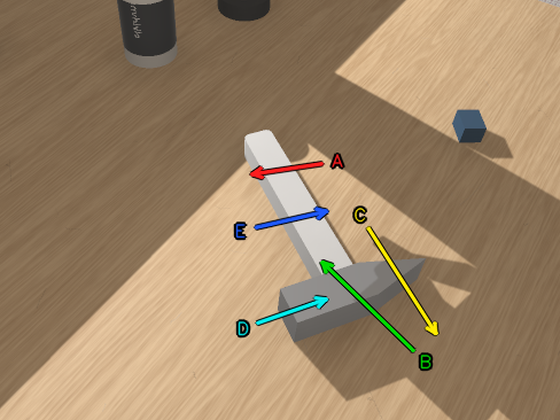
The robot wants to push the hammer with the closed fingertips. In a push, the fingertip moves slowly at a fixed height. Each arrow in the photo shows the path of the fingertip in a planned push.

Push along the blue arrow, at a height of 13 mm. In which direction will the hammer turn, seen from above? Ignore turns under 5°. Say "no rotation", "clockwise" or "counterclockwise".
clockwise

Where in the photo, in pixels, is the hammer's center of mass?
(338, 287)

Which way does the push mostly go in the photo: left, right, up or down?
right
